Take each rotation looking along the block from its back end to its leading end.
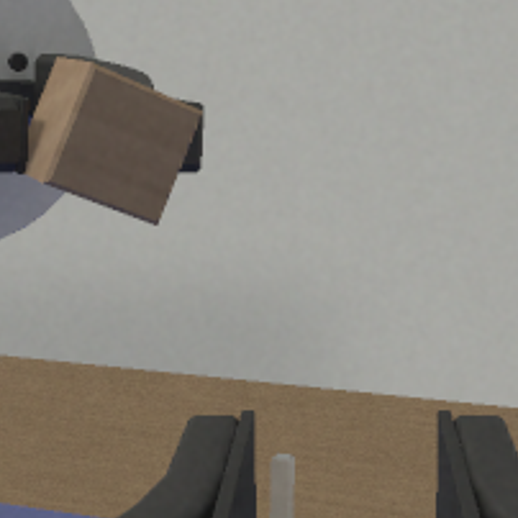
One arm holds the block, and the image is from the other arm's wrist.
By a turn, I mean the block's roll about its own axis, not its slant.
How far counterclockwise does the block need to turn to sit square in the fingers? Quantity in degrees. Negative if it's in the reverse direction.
-20.5
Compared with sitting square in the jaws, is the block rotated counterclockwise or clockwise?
Counterclockwise
